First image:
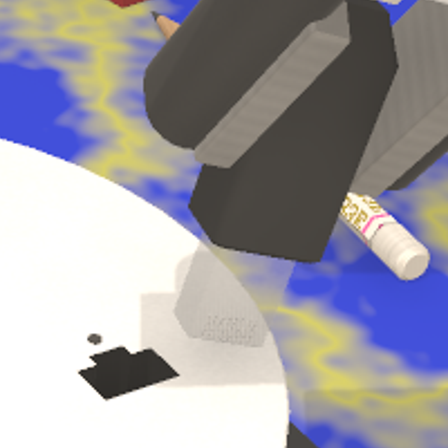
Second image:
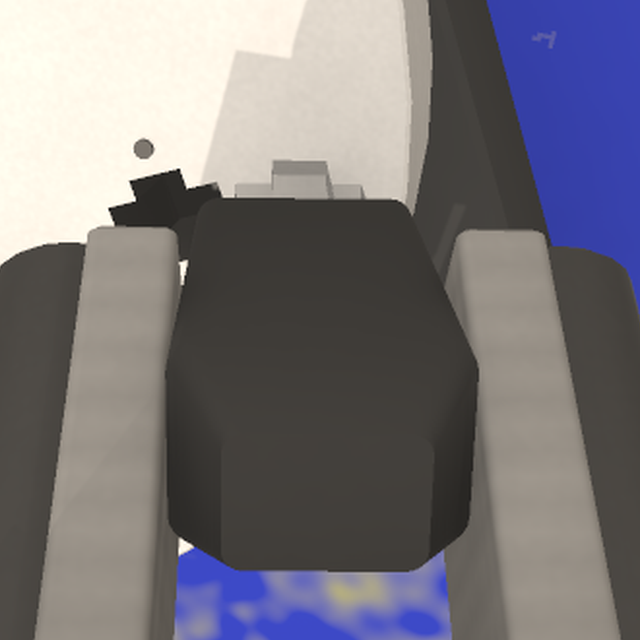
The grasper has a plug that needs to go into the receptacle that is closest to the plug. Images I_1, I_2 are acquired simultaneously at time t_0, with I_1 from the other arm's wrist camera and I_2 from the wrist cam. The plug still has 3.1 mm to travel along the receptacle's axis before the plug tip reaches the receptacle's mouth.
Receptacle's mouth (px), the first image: (129, 373)
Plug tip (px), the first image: (217, 331)
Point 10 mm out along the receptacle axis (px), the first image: (135, 313)
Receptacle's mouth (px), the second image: (173, 228)
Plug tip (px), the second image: (298, 216)
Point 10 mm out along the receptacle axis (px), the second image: (137, 269)
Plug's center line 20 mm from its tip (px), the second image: (305, 292)
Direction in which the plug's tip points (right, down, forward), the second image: [-0.01, -0.26, 0.96]
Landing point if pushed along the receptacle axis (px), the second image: (305, 205)
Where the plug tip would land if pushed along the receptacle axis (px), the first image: (214, 349)

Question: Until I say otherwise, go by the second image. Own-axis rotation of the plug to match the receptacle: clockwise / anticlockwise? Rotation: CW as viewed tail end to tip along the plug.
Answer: Anticlockwise

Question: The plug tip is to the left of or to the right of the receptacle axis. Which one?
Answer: Right

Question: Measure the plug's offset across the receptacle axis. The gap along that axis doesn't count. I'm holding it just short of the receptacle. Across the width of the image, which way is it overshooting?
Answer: To the right.

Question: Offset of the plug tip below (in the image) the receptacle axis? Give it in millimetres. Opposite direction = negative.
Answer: -4

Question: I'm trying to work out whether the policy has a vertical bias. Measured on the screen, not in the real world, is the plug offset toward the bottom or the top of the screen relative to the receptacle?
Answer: Top

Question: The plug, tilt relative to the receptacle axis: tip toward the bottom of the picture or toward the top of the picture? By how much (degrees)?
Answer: Down, 6°

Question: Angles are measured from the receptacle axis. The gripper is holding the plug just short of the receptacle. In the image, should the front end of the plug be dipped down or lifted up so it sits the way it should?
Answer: up

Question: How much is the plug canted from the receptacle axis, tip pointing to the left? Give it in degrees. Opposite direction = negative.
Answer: 15

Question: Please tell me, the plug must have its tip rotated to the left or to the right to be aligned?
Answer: To the right.

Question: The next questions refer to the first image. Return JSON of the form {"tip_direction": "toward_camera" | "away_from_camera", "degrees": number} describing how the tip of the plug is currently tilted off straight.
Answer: {"tip_direction": "toward_camera", "degrees": 11}
